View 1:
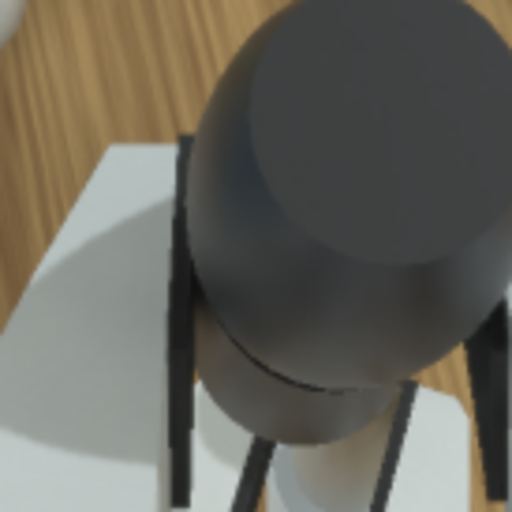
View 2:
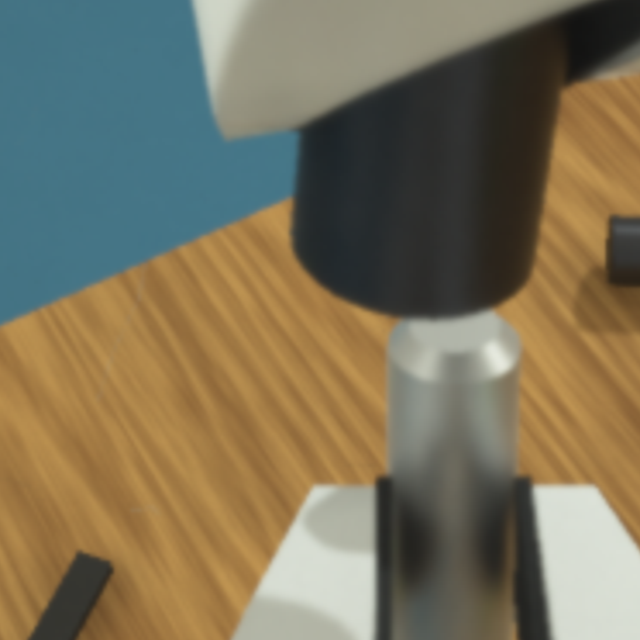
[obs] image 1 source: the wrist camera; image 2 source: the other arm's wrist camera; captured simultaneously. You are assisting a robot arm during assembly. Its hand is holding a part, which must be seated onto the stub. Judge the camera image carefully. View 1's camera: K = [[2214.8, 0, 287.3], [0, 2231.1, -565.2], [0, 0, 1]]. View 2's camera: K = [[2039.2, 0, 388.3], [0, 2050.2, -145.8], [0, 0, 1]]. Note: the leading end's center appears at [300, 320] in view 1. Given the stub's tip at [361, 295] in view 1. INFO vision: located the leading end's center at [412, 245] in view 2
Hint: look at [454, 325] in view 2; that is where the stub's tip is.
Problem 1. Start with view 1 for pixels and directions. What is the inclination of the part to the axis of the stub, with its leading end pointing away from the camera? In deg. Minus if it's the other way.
5
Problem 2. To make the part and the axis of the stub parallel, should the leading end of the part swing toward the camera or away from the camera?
Toward
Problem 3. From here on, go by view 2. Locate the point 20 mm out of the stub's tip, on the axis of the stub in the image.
[458, 80]
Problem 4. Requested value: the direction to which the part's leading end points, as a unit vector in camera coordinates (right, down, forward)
[-0.10, 0.90, 0.41]
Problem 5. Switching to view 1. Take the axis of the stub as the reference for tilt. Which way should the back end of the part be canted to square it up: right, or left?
It should be canted left.
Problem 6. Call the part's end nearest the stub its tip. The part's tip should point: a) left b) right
b
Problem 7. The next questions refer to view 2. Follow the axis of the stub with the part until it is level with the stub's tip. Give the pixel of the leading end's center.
[411, 376]
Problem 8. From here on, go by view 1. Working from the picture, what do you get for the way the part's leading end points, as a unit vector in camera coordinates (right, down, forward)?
[-0.08, 0.54, 0.84]
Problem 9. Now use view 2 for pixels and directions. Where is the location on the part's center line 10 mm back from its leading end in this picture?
[428, 120]
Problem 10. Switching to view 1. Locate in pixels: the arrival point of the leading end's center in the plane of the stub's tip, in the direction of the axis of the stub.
[299, 361]
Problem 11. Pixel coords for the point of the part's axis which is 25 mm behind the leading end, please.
[336, 240]
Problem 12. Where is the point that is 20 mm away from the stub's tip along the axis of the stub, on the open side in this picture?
[371, 208]
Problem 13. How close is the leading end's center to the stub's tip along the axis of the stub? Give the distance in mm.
10.6 mm
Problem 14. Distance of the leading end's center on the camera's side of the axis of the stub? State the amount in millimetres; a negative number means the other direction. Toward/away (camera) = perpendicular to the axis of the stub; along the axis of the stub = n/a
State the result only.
5.4
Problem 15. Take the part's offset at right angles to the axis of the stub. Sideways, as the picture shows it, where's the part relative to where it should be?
Too far left
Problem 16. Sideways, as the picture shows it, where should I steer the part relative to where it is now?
Further right
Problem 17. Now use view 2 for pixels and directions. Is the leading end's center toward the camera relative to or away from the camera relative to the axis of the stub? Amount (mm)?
Toward, 6.3 mm
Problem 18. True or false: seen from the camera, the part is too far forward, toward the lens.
True
